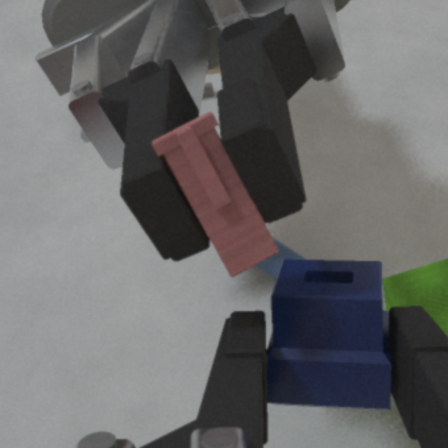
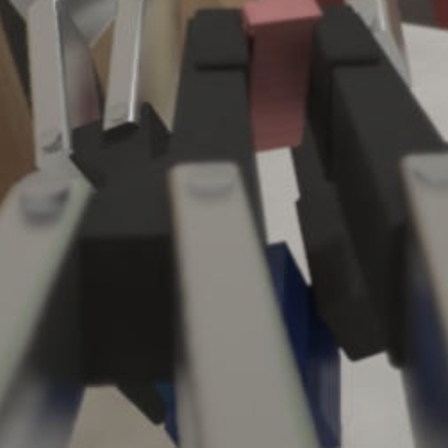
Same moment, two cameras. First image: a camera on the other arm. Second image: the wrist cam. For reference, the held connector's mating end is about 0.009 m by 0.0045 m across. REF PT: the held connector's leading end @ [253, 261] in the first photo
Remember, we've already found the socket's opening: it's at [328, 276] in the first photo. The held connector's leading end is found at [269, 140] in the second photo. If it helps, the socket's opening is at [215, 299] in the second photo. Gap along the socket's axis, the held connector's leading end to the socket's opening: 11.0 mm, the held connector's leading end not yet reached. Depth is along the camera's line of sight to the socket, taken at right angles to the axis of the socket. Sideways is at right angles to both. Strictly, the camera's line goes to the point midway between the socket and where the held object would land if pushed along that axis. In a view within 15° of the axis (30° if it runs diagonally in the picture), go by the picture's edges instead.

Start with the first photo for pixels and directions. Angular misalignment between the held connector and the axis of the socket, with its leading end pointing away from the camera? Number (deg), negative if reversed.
-2
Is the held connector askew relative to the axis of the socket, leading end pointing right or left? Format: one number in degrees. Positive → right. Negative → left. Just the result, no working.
24
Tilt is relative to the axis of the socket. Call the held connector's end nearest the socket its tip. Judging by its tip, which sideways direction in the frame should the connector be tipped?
Left
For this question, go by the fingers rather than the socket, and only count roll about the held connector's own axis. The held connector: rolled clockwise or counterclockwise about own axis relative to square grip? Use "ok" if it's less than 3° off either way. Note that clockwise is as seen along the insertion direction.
Counterclockwise
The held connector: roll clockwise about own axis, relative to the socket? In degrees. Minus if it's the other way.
-21
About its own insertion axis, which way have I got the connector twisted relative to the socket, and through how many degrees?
Counterclockwise, through 21 degrees.
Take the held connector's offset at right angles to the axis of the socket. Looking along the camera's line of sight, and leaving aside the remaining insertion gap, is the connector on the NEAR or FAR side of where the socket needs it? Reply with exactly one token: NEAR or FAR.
NEAR
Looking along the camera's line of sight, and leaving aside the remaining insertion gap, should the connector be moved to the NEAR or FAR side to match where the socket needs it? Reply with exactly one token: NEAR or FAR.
FAR
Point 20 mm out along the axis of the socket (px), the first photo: [326, 179]
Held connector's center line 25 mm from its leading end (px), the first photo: [182, 129]
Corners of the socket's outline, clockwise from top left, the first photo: [305, 270], [353, 271], [353, 283], [303, 282]
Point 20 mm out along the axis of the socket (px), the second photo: [161, 206]
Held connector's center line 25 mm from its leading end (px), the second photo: [281, 9]
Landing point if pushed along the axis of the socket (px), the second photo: [292, 188]
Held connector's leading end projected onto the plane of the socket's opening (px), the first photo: [257, 319]
